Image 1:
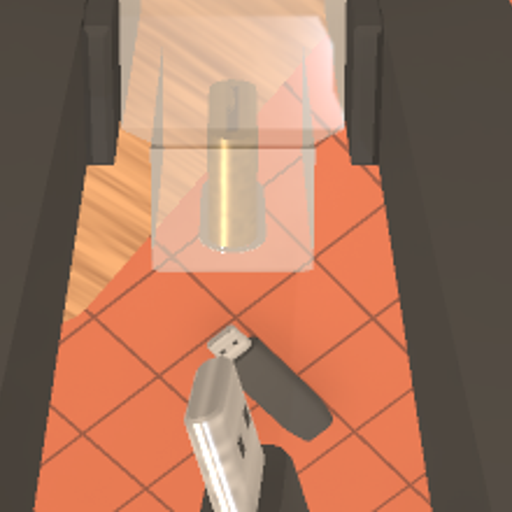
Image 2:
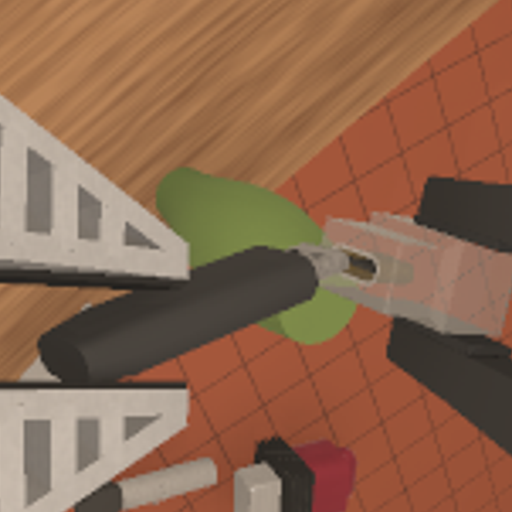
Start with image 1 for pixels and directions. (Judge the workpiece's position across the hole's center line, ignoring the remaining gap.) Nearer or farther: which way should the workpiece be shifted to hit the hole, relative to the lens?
Farther
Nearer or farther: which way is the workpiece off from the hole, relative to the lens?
Nearer
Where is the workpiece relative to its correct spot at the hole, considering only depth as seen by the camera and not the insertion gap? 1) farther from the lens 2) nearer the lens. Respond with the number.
2
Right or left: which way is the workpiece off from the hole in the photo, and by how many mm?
Left, 1.6 mm
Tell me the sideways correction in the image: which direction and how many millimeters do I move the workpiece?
Right, 1.6 mm
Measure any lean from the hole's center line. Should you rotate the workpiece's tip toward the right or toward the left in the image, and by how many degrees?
Toward the right, 18°
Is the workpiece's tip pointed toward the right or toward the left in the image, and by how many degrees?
Toward the left, 18°
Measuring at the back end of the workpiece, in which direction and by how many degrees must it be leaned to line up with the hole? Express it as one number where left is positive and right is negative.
+18°
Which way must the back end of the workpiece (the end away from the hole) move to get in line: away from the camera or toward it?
Away from the camera
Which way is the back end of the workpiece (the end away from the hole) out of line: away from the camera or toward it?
Toward it
